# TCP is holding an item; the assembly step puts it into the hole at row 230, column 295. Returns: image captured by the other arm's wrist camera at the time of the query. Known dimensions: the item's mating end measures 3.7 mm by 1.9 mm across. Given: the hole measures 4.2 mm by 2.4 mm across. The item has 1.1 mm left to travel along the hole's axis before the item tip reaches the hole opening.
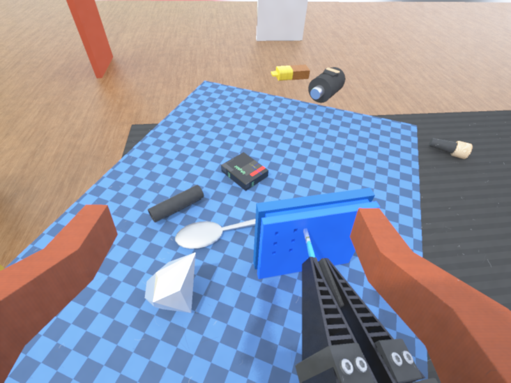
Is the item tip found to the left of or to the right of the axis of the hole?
right

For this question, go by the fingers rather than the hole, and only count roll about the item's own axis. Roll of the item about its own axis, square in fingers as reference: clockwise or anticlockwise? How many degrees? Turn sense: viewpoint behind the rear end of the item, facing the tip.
Unclear from this view: probably between 27 deg clockwise and 50 deg anticlockwise. A closer look or another angle would help.

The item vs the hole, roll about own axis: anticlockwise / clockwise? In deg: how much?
Hard to tell from this view: somewhere between 5 deg clockwise and 72 deg anticlockwise. I'd look again from closer, or from another side.

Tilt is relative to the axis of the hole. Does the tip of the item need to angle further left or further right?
Further left

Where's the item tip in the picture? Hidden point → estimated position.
(305, 229)

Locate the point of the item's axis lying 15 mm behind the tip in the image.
(310, 250)

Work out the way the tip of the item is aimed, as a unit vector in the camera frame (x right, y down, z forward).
[-0.10, -0.75, 0.65]

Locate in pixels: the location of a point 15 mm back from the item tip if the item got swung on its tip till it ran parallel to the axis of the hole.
(312, 249)

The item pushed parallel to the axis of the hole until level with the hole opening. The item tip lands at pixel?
(304, 228)
